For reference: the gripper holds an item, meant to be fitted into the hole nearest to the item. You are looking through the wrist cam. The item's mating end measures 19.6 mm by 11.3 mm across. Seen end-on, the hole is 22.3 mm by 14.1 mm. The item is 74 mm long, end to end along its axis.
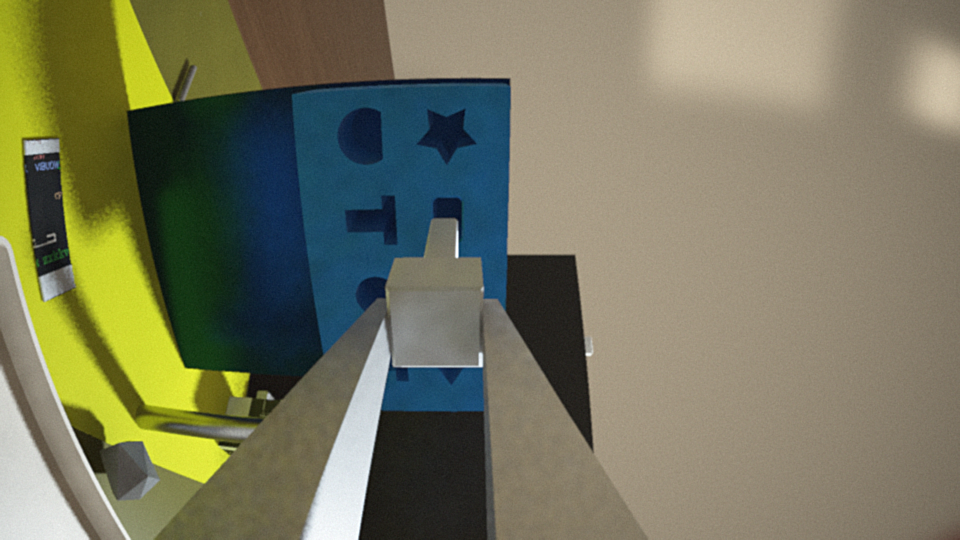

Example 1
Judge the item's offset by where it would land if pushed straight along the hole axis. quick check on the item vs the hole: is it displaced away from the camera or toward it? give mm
toward the camera, 1 mm
